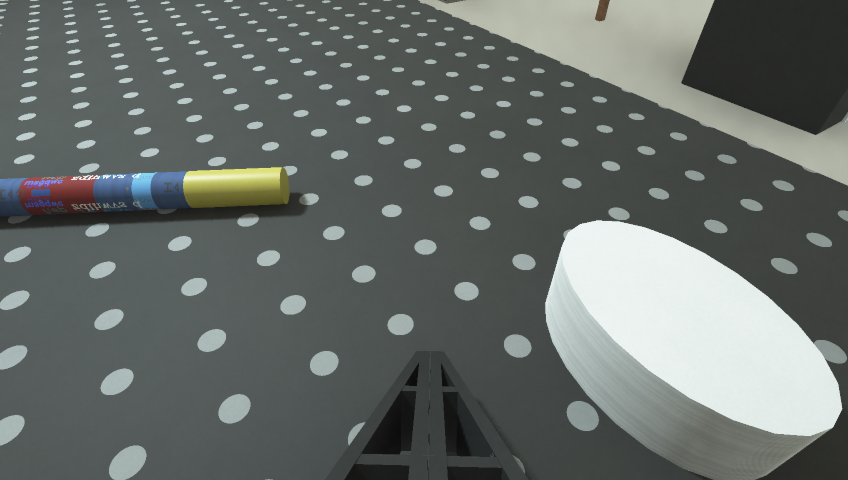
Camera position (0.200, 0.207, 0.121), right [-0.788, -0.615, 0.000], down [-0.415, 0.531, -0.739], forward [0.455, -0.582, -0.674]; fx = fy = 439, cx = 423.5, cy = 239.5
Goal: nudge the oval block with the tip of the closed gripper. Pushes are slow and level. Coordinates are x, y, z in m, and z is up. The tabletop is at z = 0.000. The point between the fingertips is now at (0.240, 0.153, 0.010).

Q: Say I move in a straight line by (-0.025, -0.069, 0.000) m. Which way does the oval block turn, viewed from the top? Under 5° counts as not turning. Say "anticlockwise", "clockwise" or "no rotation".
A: clockwise

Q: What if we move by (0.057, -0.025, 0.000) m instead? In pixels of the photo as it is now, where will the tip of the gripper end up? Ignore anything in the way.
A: (350, 239)

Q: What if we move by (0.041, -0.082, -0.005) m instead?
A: (468, 196)

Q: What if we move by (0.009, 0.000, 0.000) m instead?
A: (403, 353)
